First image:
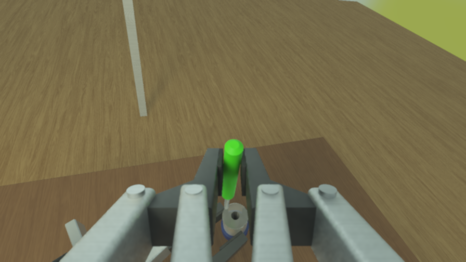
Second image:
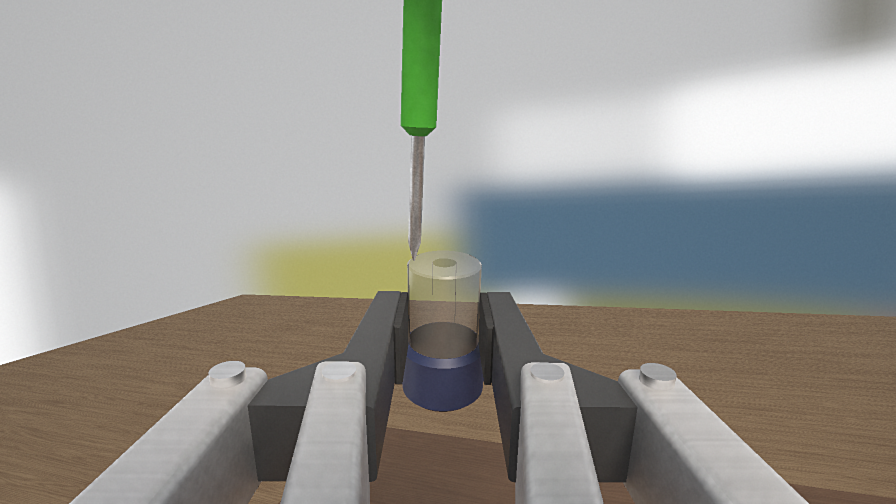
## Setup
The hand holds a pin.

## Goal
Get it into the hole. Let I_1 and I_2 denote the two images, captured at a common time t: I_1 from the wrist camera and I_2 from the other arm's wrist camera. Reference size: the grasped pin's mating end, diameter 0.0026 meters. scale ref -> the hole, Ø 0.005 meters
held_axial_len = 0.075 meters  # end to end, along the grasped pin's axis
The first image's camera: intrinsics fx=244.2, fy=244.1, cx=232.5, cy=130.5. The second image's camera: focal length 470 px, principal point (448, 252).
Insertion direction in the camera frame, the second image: [-0.02, 0.94, 0.35]
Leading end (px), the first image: (225, 208)
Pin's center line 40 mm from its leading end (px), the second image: (421, 48)
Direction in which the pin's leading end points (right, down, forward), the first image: [-0.06, 0.56, 0.82]
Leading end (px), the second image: (413, 260)
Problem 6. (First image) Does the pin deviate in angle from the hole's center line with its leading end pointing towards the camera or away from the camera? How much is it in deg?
Away, 0.3°
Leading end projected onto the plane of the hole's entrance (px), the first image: (226, 209)
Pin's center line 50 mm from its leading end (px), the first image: (230, 174)
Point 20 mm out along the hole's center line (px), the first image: (235, 204)
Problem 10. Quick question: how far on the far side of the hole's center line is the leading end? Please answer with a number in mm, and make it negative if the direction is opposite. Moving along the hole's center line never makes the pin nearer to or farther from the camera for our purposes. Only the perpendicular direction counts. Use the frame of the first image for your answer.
3.7
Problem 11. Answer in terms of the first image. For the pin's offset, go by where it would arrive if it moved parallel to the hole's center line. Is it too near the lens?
No
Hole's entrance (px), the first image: (235, 215)
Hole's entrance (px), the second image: (444, 262)
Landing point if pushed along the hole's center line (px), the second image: (413, 266)
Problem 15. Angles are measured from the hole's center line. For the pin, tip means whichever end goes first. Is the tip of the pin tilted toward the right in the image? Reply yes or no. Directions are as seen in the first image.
no
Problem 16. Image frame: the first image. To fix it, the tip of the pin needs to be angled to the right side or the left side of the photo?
It needs to be angled to the right side.
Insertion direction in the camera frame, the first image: [0.00, 0.57, 0.82]
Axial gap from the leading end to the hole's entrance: 1.3 mm
